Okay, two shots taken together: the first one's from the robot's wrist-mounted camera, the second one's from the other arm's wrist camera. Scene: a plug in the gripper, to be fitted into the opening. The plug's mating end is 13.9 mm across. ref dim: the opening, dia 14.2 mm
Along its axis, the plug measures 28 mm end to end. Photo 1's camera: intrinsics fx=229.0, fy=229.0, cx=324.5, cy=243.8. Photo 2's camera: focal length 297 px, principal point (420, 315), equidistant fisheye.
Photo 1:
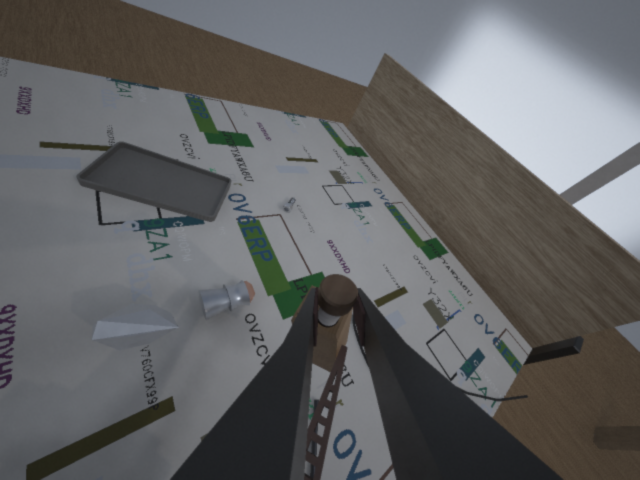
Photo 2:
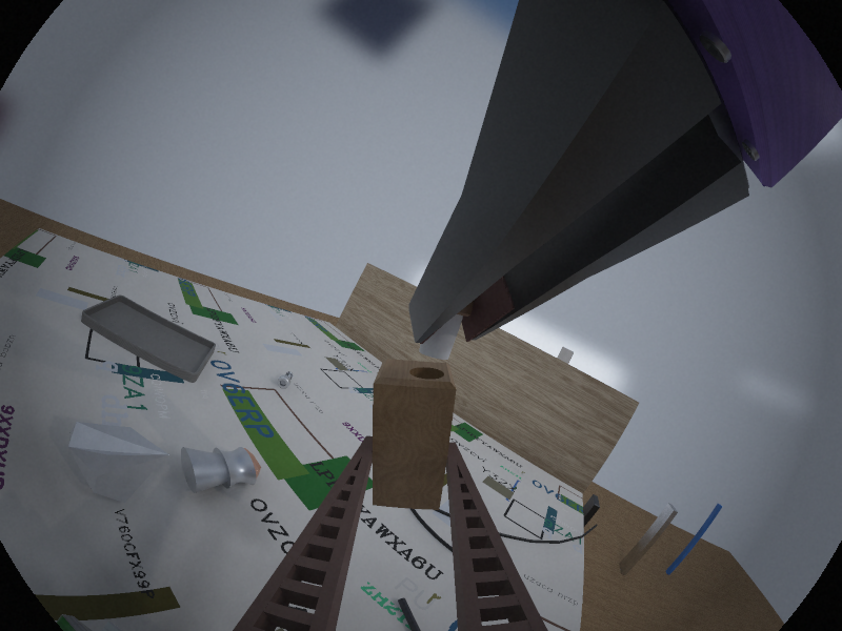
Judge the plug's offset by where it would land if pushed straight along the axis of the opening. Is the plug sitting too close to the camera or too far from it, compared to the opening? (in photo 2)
Too close
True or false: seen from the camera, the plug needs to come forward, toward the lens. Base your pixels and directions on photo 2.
False
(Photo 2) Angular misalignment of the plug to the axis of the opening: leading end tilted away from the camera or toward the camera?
Toward
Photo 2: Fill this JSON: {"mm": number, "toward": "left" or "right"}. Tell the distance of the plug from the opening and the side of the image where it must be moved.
{"mm": 2.1, "toward": "left"}
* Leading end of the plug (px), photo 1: (327, 316)
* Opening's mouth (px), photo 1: (327, 316)
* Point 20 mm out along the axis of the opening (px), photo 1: (327, 299)
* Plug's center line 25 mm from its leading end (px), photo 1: (338, 292)
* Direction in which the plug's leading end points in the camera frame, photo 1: [-0.20, 0.70, 0.69]
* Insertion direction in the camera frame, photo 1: [0.00, 0.70, 0.71]
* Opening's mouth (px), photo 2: (426, 372)
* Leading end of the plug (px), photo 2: (433, 355)
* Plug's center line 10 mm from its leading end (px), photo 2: (440, 330)
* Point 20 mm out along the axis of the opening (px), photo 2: (430, 324)
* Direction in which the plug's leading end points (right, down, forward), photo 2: [-0.25, 0.97, 0.06]
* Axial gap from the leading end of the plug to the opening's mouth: 8.9 mm
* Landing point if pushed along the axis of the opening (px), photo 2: (431, 376)
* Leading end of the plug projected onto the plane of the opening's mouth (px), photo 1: (327, 323)
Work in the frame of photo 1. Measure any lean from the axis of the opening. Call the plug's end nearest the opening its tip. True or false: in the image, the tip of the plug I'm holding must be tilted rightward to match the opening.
True
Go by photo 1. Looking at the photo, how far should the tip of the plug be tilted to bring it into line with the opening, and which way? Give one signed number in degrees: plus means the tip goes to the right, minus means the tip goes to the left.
11°
